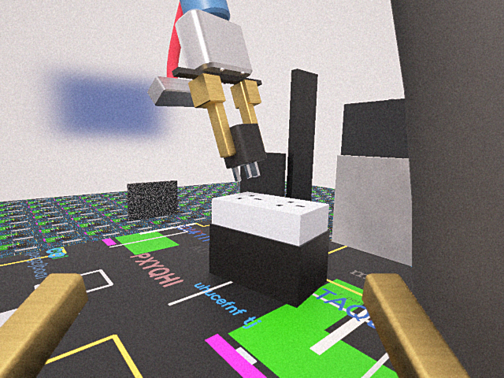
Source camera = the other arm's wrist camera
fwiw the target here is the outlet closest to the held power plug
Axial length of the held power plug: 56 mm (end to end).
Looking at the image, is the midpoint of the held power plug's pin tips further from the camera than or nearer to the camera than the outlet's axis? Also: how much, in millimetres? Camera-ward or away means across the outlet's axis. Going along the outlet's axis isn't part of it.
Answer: Hard to tell from this view: somewhere between 9.0 mm nearer and 16.0 mm further. I'd look again from closer, or from another side.
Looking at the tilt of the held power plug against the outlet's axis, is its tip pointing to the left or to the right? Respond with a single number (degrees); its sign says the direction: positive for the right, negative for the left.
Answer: 16.6
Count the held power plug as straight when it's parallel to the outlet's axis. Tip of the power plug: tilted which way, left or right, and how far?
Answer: 16.6° to the right
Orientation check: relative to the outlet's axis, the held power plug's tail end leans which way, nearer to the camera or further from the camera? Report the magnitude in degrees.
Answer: 5.5° further
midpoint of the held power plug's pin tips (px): (250, 177)
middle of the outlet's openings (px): (252, 198)
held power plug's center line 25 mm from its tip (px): (245, 155)
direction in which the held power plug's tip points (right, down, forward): [0.26, 0.96, 0.04]
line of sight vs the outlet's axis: 79.2°
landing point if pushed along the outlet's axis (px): (250, 198)
